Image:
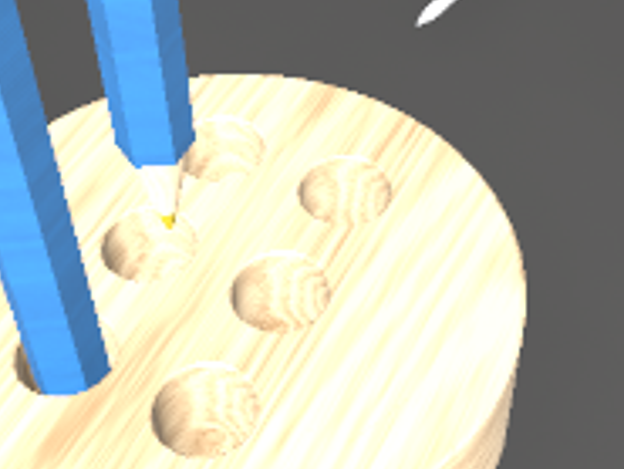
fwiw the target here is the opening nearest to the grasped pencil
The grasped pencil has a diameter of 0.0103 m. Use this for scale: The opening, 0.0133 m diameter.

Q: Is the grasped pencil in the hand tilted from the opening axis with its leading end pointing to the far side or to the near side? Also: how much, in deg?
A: 0°
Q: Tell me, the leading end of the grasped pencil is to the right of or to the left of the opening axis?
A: right
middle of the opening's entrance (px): (148, 242)
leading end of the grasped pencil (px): (169, 227)
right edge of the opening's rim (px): (195, 233)
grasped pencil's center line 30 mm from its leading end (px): (142, 60)
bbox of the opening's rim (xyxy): [101, 207, 195, 279]
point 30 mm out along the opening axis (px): (116, 79)
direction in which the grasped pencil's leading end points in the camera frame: [0.03, 0.67, 0.74]
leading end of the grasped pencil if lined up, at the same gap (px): (146, 231)
